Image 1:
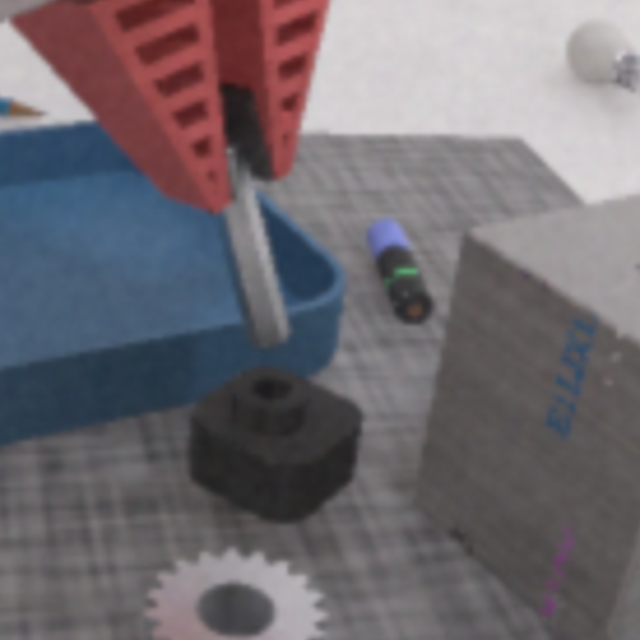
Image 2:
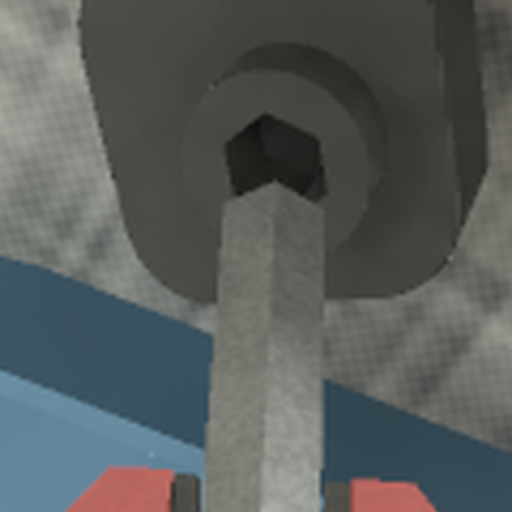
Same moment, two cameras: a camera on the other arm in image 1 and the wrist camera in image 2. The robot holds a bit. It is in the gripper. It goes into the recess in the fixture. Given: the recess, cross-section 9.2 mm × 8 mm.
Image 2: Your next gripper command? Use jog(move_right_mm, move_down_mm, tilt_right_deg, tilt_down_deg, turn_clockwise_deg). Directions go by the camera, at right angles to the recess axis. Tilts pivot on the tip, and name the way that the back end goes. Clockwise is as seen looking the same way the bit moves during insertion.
jog(-3.4, 1.1, -12, -13, -15)
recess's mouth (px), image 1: (271, 388)
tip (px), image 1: (269, 339)
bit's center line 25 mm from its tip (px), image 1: (240, 227)
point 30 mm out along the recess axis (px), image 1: (285, 258)
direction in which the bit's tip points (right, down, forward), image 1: [0.17, 0.82, 0.55]
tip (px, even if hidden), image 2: (273, 226)
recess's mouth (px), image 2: (275, 169)
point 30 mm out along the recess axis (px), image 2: (162, 336)
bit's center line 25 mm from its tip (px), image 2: (263, 463)
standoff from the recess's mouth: 13.5 mm
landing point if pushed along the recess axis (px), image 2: (316, 158)
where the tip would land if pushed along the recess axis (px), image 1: (263, 396)

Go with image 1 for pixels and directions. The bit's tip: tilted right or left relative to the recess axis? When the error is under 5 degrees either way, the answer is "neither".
right

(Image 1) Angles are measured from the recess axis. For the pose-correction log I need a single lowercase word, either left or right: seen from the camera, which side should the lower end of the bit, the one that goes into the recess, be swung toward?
left

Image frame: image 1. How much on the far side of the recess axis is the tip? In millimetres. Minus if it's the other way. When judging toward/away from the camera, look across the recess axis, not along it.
-3.3

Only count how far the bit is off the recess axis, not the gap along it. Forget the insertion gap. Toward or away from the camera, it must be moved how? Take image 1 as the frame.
Away from the camera
